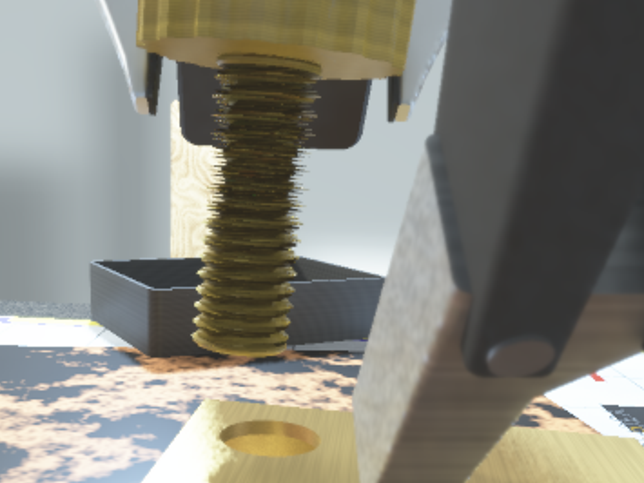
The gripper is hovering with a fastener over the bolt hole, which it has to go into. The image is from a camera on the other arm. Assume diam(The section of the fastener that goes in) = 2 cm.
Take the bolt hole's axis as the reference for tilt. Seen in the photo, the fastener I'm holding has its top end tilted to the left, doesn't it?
No
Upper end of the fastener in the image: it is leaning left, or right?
right
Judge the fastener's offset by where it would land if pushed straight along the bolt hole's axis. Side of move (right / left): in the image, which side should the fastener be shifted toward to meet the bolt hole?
Right
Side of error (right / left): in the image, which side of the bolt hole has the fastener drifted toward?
Left
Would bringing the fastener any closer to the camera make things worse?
No
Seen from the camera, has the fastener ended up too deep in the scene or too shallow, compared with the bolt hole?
Too deep
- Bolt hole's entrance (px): (270, 437)
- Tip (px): (239, 344)
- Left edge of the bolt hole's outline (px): (219, 434)
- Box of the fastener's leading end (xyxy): [195, 334, 283, 356]
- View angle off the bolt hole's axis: 69°
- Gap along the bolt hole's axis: 19 mm
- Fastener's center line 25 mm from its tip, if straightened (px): (244, 217)
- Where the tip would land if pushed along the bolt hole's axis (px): (236, 430)
